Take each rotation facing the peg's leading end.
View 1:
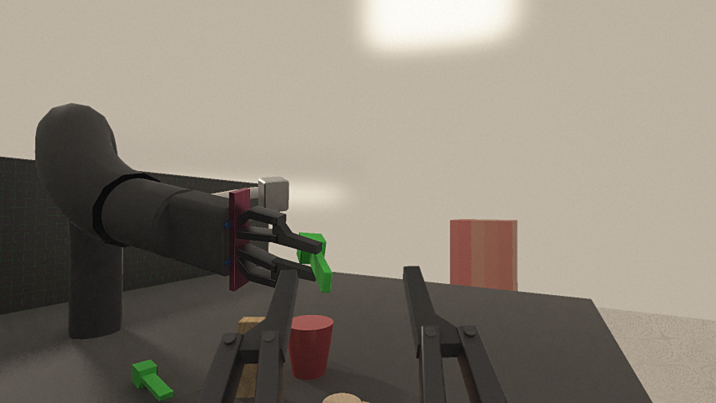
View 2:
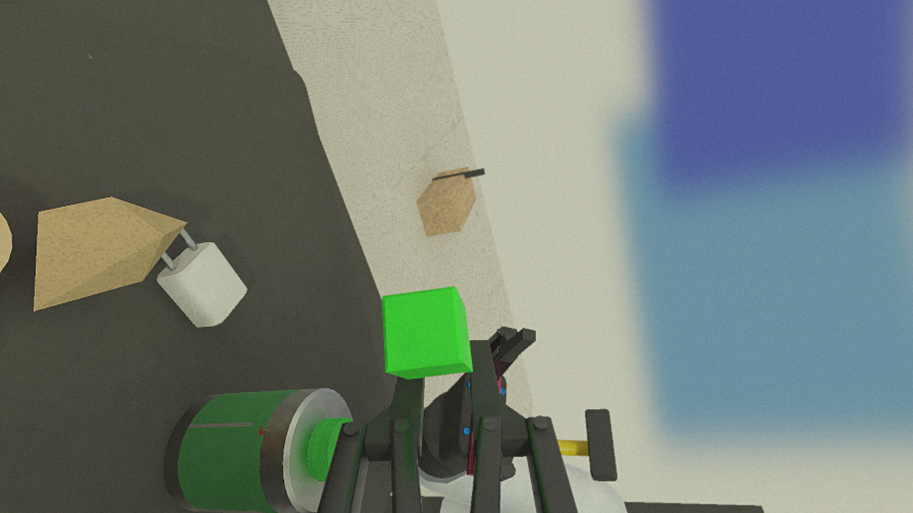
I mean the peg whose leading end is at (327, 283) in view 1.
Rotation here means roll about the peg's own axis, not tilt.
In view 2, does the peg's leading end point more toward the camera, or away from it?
away

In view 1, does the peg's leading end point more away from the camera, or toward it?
toward

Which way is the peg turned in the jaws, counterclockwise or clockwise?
clockwise
